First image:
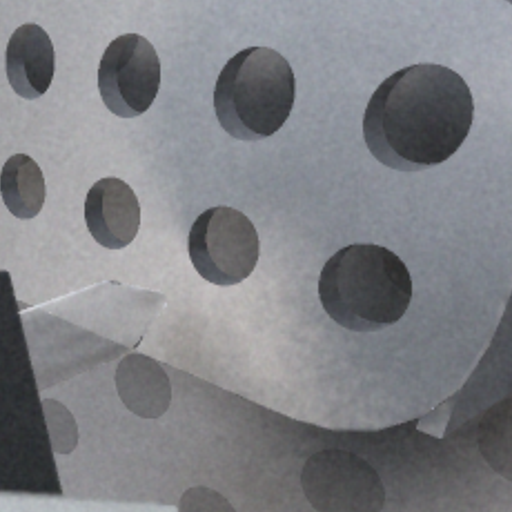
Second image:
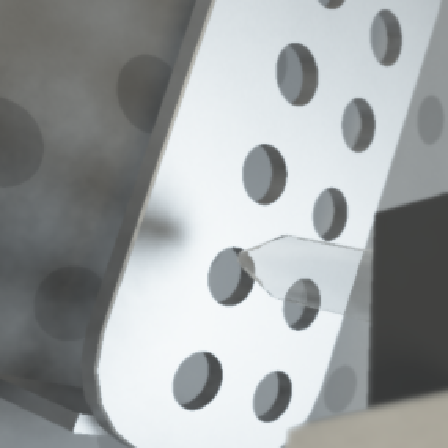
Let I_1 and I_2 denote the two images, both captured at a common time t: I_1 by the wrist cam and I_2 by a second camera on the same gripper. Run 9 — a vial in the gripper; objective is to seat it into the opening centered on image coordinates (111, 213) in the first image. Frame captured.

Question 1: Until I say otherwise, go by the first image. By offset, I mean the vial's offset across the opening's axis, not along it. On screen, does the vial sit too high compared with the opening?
No
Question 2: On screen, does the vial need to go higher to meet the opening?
Yes
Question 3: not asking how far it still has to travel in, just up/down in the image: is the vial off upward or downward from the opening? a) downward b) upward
a
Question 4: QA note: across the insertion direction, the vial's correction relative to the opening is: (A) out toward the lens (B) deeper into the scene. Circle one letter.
B
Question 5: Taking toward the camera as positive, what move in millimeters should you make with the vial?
-11 mm
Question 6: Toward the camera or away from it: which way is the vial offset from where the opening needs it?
Toward
